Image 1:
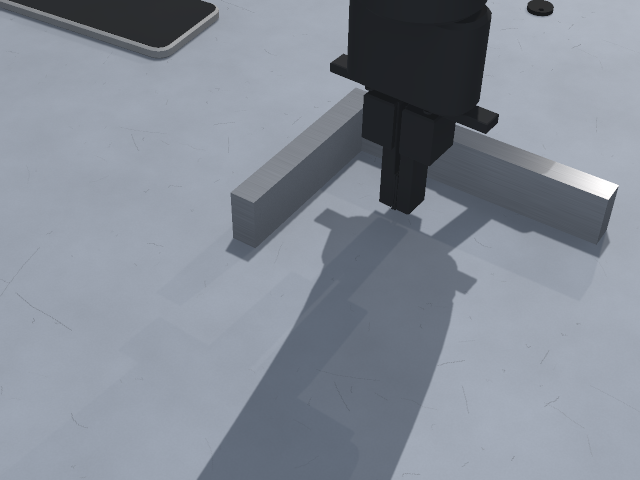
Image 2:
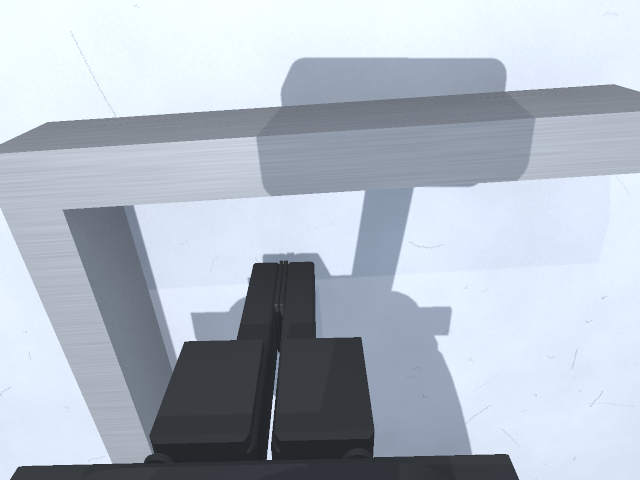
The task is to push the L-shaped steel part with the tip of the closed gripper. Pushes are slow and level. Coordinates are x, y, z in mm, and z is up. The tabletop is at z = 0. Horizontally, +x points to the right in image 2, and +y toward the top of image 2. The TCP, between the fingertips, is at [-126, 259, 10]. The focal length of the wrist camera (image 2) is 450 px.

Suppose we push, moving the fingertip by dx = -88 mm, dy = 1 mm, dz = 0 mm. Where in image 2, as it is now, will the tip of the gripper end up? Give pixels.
[11, 282]

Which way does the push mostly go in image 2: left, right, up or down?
left

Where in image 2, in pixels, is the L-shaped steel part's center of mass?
[234, 230]

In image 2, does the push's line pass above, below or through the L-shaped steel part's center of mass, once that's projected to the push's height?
Below it

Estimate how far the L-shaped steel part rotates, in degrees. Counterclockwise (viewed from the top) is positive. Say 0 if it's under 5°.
-8

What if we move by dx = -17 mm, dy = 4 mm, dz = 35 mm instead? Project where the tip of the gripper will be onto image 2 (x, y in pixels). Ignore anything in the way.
[209, 347]
